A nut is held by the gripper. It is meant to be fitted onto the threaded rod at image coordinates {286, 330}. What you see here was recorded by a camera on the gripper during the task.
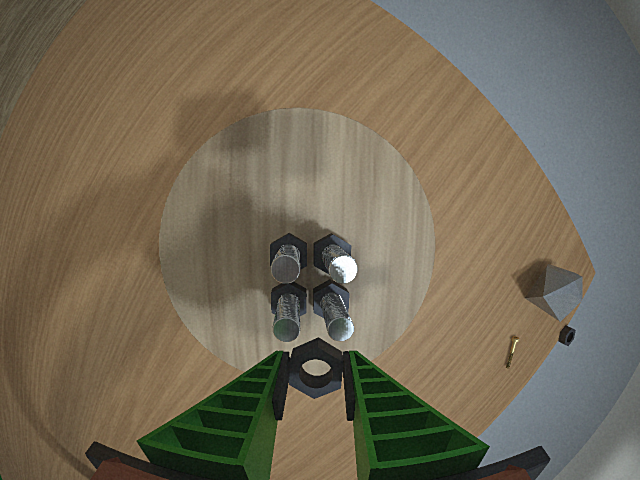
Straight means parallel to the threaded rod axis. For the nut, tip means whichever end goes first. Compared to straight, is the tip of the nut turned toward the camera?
No
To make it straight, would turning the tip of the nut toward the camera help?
Yes
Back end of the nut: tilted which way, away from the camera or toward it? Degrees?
Toward the camera, 5.2°
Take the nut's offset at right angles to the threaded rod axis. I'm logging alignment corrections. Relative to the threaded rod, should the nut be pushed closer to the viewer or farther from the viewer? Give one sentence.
It should be pushed closer to the viewer.
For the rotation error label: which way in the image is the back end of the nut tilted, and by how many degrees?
Left, 5.7°
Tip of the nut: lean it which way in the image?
Left
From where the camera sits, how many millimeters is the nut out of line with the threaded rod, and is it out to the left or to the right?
12.0 mm, to the right
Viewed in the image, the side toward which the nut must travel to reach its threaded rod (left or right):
Left
